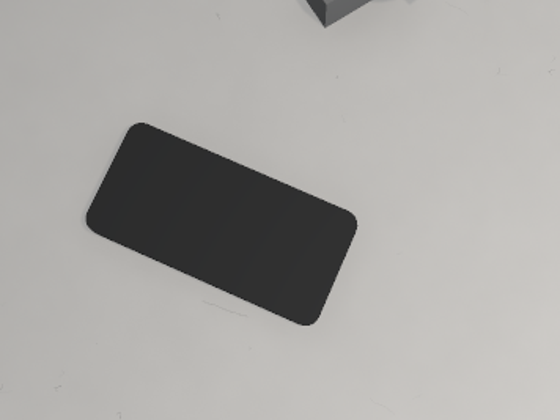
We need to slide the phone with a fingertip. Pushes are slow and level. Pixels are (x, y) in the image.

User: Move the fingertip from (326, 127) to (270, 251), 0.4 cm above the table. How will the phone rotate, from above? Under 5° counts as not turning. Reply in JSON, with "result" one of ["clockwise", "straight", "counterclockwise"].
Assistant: {"result": "clockwise"}
